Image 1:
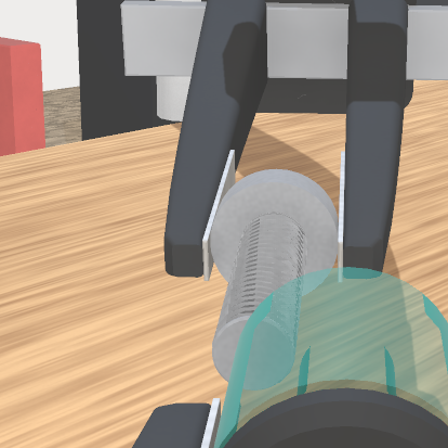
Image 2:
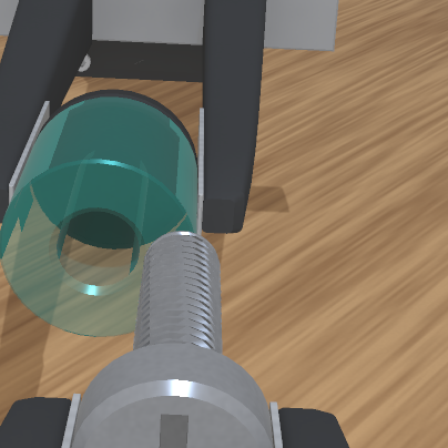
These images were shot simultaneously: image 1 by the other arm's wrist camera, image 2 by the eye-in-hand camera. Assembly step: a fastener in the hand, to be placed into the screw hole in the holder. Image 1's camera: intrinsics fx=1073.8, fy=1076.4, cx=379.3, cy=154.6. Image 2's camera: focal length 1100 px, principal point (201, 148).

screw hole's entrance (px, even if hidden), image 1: (347, 370)
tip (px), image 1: (252, 354)
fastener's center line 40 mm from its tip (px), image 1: (276, 231)
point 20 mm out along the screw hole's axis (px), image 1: (348, 297)
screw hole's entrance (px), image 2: (97, 252)
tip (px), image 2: (181, 263)
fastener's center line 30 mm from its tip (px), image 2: (175, 396)
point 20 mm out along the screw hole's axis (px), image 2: (81, 330)
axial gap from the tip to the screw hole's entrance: 2.9 mm
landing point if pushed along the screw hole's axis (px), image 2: (182, 253)
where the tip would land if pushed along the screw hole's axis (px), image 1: (250, 366)
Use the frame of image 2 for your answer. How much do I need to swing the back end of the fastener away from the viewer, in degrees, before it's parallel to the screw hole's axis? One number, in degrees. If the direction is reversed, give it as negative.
0
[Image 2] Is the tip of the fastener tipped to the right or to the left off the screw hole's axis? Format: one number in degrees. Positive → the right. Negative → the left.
0
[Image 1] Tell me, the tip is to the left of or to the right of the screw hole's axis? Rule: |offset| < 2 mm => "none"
left
